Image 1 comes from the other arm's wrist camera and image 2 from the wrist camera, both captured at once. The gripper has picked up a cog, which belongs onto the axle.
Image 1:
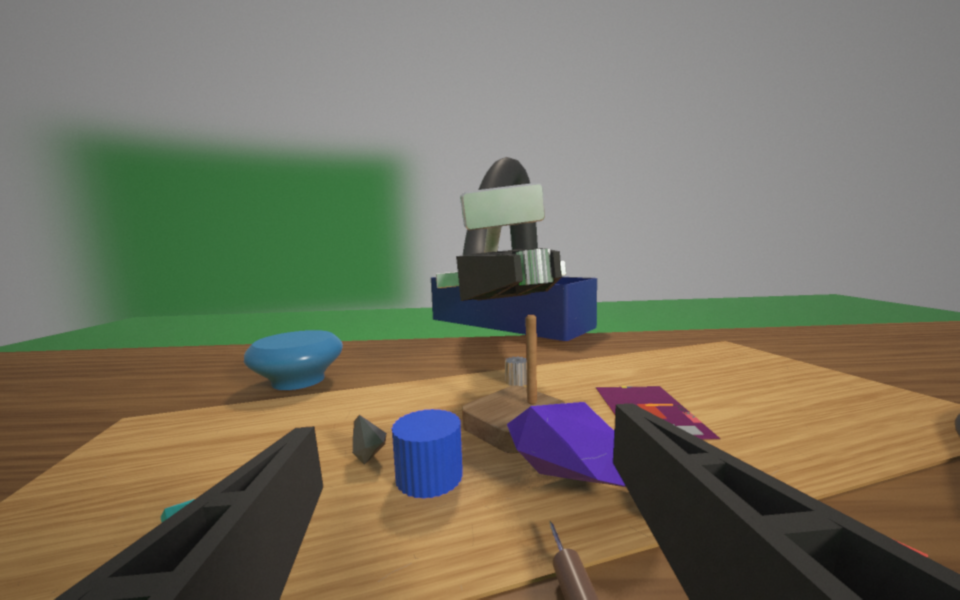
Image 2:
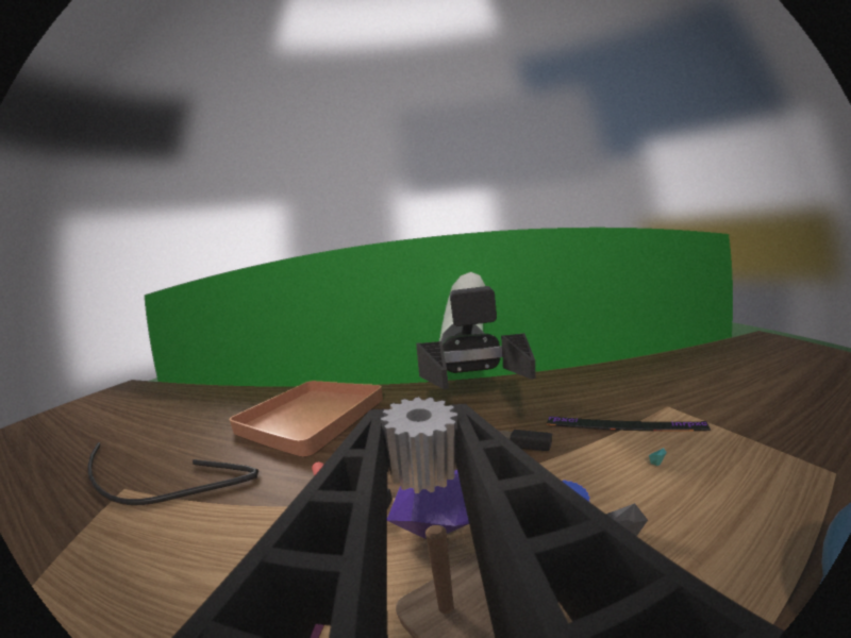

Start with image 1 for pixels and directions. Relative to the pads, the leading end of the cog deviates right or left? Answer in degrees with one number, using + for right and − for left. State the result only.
0

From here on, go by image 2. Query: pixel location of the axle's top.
(435,529)

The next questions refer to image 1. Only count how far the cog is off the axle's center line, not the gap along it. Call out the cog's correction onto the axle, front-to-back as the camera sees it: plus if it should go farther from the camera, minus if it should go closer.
+5.5 mm

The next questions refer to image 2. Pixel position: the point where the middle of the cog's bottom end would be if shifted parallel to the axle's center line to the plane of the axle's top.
(428,517)

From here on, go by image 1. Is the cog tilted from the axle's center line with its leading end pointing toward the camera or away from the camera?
toward

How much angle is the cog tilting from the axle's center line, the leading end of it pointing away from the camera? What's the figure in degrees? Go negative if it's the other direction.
-6

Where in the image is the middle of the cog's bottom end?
(535,283)

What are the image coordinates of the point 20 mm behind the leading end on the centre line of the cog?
(532,252)

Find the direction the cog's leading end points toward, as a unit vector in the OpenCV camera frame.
[0.11, 0.99, 0.04]

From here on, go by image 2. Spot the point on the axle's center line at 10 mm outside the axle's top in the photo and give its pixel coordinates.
(433,509)

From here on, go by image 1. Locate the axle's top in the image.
(530,315)

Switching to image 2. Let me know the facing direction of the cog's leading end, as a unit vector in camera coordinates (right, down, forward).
[0.04, 0.97, 0.23]

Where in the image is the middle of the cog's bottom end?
(422,469)

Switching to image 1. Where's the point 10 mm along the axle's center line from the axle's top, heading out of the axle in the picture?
(530,300)

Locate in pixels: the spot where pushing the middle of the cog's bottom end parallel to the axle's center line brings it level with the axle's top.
(536,317)

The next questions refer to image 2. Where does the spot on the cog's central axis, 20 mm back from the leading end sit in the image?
(419,417)

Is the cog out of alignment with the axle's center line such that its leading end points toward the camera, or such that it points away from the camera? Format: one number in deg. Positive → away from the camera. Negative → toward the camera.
7

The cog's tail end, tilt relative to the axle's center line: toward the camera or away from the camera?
toward
